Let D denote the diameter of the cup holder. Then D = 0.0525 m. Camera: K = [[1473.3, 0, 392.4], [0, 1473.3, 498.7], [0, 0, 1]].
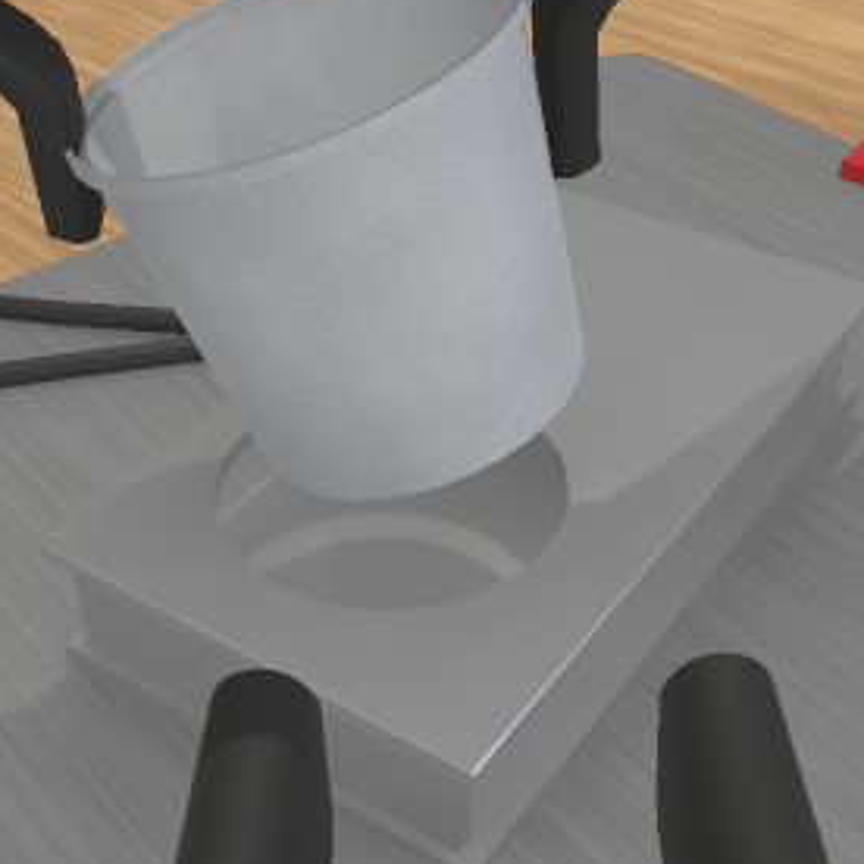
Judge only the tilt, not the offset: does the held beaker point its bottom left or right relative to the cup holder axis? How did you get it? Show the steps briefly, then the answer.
Bottom at (419, 387)
50 mm back along its center line: (295, 66)
If it were straight, that would be at (413, 51)
The difference has a component of 118.7 px left
At about 8.24 px/mm, that's 118.7 / 8.24 = 14.4 mm
Its tail end leans asin(14.4 / 50) = 17° that way, so its bottom points right
Answer: Right

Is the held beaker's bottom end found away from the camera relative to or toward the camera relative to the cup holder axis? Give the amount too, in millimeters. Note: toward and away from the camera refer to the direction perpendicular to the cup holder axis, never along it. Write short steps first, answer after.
Bottom at (419, 387), cup holder at (391, 484)
Gap along the axis ≈ 15.8 mm
Pushed straight in, it lands at (421, 472)
Its miss has a component of 11.1 px away from the camera
Scale that way ≈ 4.3 px/mm
Offset = 11.1 / 4.3 = 2.6 mm
Answer: Away, 2.6 mm

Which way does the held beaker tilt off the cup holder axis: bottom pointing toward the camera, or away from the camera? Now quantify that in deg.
Toward, 2°

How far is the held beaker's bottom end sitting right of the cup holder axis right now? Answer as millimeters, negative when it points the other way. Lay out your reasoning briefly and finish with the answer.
Bottom at (419, 387), cup holder at (391, 484)
Gap along the axis ≈ 15.8 mm
Pushed straight in, it lands at (421, 472)
Its miss has a component of 30.6 px right
Scale that way ≈ 6.72 px/mm
Offset = 30.6 / 6.72 = 4.6 mm
Answer: 4.6
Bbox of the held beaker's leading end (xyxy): [262, 290, 583, 499]
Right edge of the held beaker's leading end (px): (583, 341)
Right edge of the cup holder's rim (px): (567, 479)
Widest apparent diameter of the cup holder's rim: 353 px
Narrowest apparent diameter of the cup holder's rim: 229 px
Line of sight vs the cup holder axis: 50°
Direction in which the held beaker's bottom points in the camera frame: [0.32, 0.74, 0.59]
